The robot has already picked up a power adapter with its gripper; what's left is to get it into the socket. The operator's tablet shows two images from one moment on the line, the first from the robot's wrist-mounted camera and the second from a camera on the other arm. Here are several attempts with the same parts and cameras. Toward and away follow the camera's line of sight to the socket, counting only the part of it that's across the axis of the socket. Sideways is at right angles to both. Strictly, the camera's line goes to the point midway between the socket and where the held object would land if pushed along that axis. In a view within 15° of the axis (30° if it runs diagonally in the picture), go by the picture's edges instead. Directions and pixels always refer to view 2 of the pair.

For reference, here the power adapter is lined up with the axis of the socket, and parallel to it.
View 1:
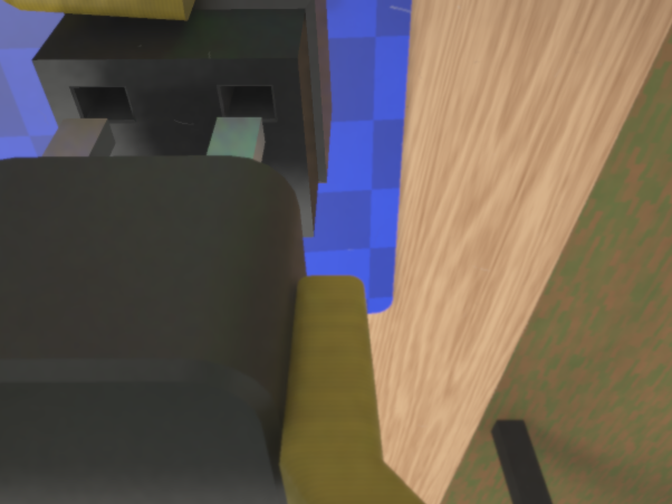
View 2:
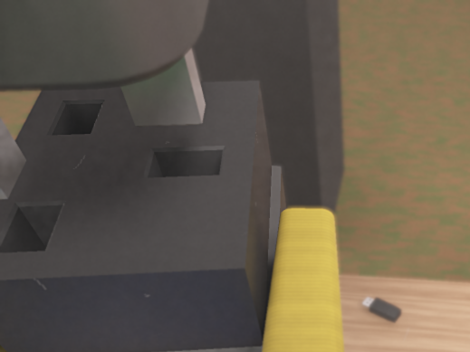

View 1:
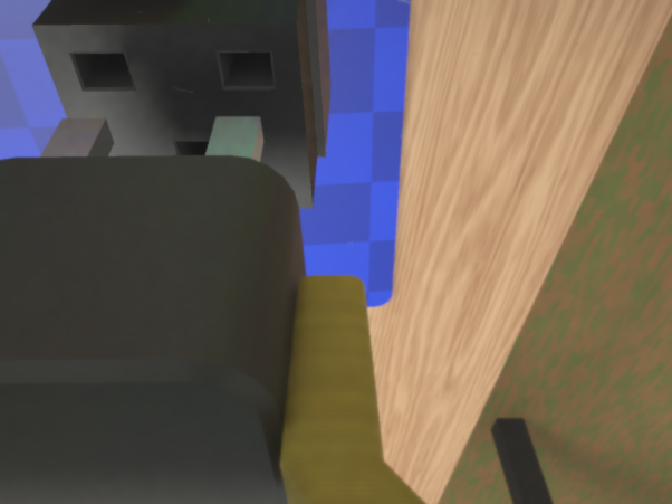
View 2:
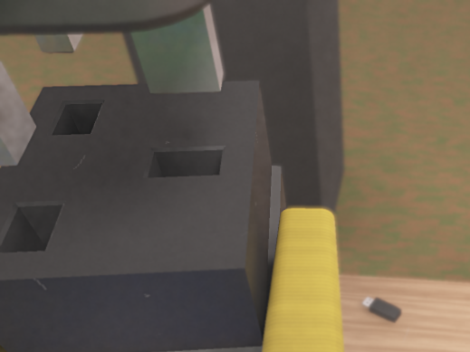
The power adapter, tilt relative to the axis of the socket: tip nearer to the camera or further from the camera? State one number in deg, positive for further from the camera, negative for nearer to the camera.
0
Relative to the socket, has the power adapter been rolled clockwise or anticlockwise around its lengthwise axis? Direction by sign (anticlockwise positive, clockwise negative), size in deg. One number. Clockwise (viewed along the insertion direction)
0
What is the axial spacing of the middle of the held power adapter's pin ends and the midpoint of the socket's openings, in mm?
11.2 mm
